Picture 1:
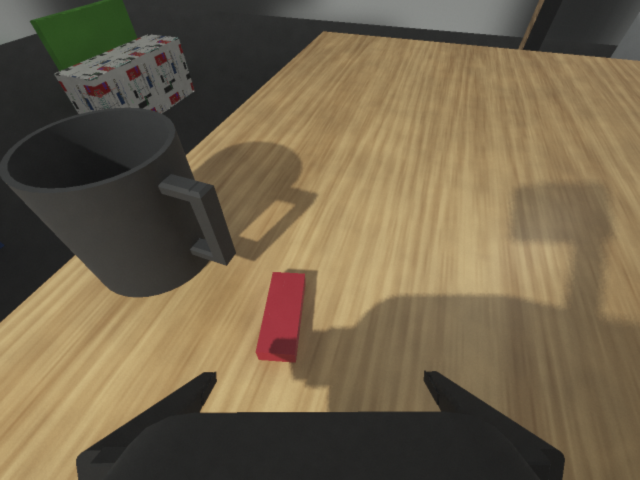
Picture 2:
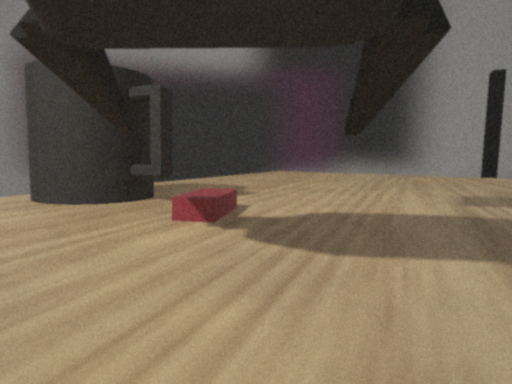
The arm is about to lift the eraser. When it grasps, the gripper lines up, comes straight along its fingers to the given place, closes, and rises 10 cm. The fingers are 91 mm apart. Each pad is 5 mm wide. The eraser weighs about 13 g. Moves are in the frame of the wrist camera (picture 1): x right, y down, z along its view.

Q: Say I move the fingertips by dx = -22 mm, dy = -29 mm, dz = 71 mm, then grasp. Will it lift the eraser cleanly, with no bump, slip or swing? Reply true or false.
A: true

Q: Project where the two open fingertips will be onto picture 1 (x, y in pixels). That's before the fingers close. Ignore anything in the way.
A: (220, 285) and (354, 285)
